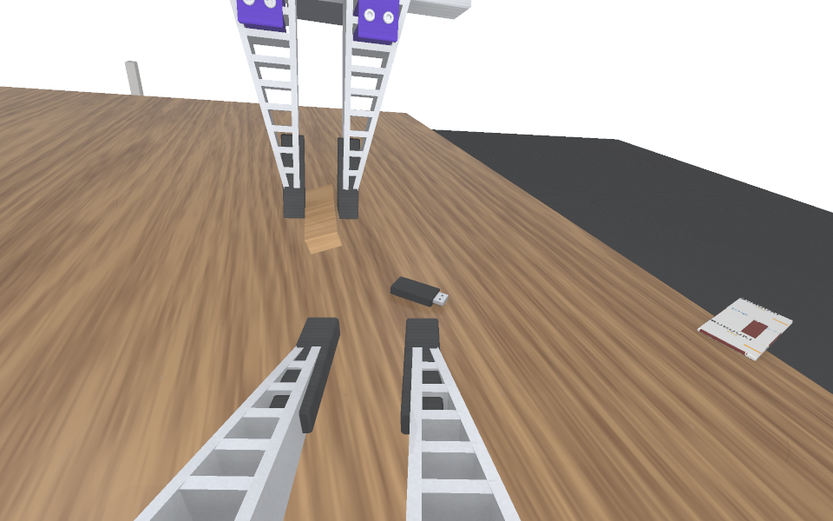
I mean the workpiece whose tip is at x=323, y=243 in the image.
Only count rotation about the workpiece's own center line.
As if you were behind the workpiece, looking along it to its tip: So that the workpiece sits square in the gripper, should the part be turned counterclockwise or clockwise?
counterclockwise
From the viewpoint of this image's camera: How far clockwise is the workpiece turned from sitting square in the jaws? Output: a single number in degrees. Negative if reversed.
-19
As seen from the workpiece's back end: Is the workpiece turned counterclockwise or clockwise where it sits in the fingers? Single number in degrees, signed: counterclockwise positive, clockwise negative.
-19
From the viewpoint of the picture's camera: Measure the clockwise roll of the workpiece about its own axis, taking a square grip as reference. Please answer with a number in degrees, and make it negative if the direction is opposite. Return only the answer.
-19
